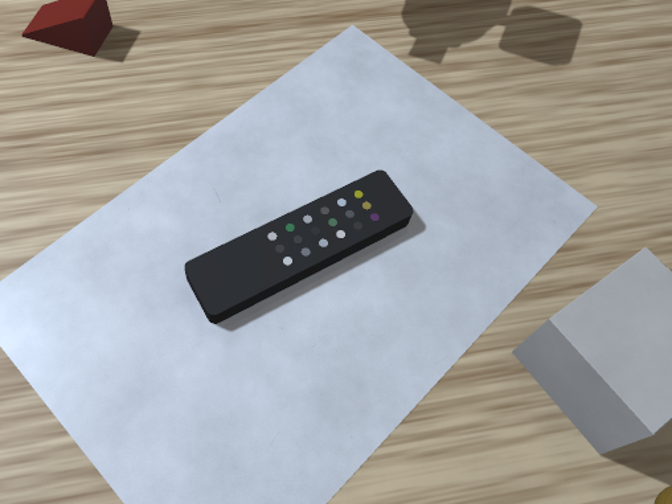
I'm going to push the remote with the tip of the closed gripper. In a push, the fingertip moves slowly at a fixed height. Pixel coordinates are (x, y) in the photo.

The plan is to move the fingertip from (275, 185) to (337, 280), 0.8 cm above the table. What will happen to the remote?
It slides, and turns clockwise by about 35° (seen from above).
